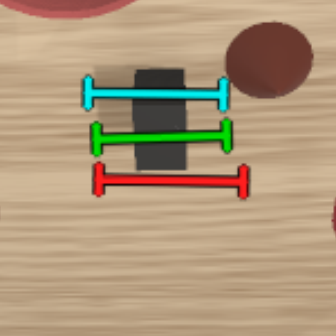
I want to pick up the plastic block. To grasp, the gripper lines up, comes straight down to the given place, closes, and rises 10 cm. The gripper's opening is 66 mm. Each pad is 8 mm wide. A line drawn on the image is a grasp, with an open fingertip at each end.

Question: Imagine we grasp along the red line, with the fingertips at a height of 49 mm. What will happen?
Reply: The fingers miss it, and close on air.
